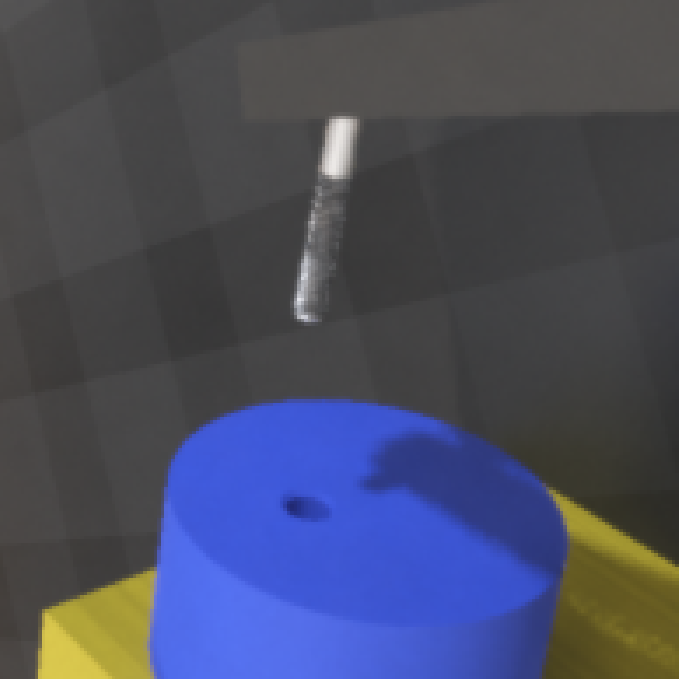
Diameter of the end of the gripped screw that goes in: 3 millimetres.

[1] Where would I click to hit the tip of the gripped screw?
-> (309, 314)
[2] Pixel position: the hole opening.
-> (308, 504)
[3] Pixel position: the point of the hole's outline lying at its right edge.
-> (331, 508)
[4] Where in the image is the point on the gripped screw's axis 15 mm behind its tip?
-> (339, 158)
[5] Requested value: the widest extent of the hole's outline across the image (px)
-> 46 px
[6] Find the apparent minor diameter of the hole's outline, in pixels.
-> 25 px
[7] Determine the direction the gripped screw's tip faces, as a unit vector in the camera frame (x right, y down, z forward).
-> [-0.17, 0.95, 0.27]
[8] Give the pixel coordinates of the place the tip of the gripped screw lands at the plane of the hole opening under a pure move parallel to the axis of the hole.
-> (281, 512)
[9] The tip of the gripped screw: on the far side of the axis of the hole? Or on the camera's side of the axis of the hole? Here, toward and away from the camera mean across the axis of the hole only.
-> Camera's side
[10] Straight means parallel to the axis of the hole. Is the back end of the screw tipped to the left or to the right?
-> right
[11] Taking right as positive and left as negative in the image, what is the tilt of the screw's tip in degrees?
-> -2°
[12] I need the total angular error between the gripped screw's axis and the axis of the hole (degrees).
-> 3°
